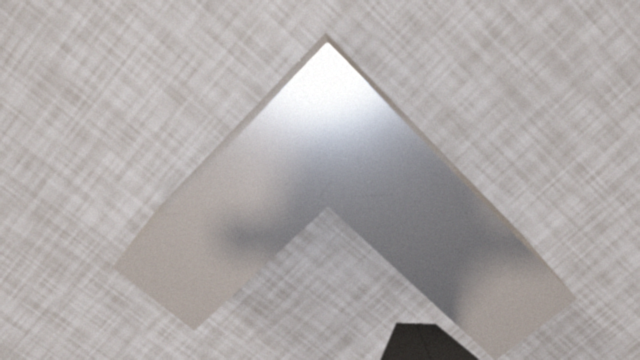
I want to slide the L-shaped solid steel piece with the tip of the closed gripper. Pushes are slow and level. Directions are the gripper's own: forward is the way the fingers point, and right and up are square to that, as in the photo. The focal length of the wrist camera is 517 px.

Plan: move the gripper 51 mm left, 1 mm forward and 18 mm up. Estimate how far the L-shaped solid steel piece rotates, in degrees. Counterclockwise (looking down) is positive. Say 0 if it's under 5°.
-20

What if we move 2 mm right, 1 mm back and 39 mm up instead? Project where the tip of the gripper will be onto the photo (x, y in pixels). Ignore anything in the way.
(441, 186)

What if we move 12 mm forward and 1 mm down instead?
(404, 313)

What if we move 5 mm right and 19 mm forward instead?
(419, 294)
